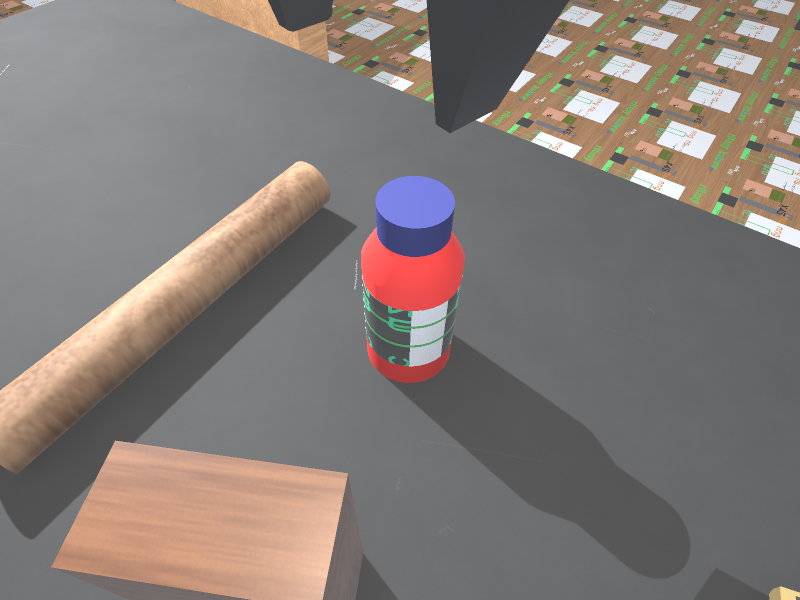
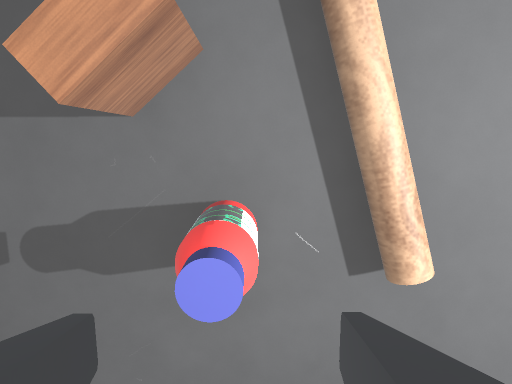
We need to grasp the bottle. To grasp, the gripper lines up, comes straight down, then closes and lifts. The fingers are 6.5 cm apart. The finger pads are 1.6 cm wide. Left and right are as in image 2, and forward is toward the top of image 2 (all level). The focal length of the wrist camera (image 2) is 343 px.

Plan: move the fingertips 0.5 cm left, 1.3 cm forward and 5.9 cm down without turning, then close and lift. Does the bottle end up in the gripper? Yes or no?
No

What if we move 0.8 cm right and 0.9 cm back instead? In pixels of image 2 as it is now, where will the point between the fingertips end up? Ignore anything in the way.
(248, 368)

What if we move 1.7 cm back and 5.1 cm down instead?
(231, 306)

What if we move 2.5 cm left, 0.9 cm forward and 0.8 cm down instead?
(131, 294)

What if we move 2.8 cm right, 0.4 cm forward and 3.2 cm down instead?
(304, 276)
